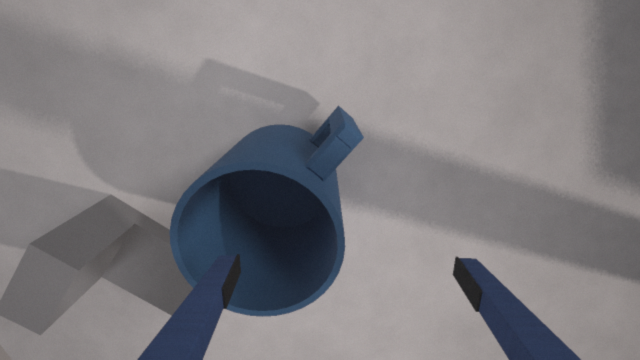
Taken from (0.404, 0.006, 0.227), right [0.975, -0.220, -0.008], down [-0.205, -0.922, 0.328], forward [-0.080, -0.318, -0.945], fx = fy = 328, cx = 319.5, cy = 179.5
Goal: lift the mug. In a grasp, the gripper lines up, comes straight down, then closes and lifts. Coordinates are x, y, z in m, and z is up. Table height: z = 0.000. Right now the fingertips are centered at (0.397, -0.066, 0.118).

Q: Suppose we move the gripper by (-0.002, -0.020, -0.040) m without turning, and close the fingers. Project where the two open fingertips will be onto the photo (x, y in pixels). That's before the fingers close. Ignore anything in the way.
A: (266, 252) and (424, 253)

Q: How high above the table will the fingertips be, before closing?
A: 0.078 m

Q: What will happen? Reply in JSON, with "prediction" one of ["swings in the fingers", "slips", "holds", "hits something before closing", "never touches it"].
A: {"prediction": "holds"}

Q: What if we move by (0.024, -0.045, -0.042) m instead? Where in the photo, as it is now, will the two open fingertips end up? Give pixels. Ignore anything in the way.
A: (325, 281) and (476, 282)

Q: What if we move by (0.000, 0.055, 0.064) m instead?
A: (27, 196) and (584, 201)

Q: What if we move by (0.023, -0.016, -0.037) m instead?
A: (311, 239) and (475, 240)

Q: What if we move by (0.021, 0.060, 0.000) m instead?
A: (248, 94) and (503, 96)

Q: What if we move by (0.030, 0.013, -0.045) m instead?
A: (311, 177) and (477, 179)

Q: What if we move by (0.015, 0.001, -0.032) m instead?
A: (286, 216) and (460, 218)

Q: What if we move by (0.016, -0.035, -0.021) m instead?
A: (305, 294) and (478, 296)
